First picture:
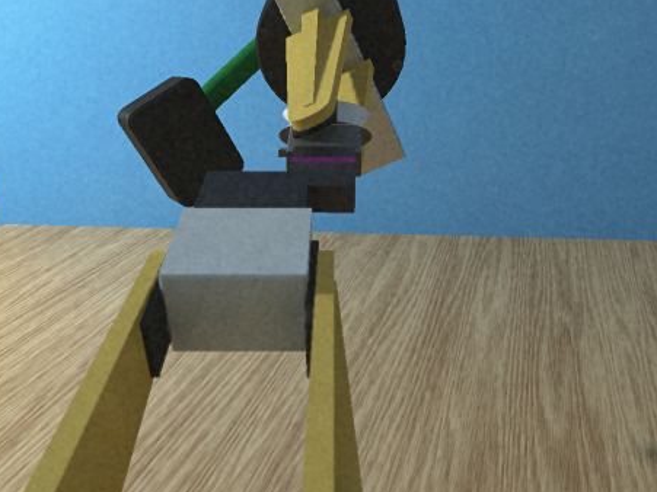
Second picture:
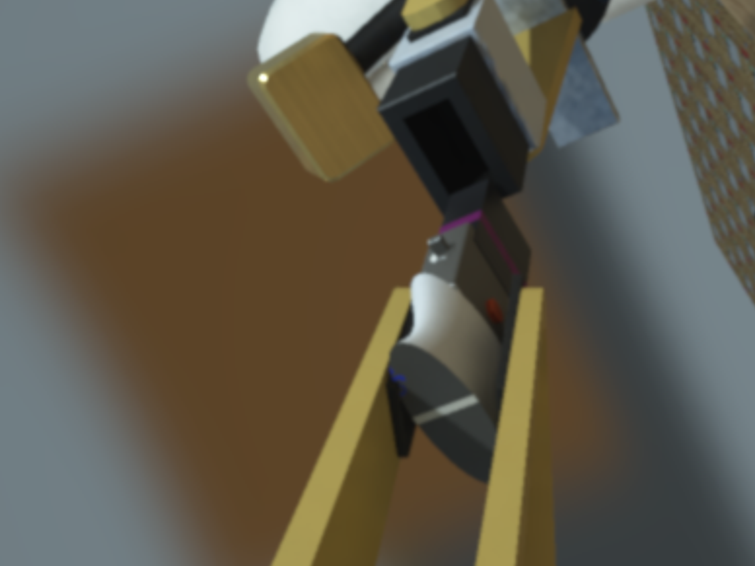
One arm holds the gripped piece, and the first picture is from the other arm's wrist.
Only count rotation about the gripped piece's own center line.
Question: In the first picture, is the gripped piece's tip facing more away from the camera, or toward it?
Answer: Toward

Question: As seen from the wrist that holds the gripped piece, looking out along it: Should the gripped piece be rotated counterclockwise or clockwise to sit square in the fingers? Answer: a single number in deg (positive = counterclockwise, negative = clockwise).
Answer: -25
